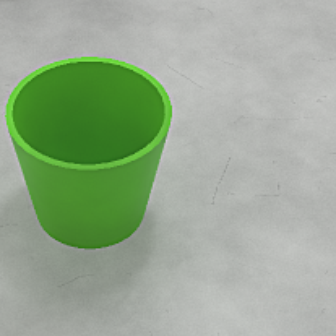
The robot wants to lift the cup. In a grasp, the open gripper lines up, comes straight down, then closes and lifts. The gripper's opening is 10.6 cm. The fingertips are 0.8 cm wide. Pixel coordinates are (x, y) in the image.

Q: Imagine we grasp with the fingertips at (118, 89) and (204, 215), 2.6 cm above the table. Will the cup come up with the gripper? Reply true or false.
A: false
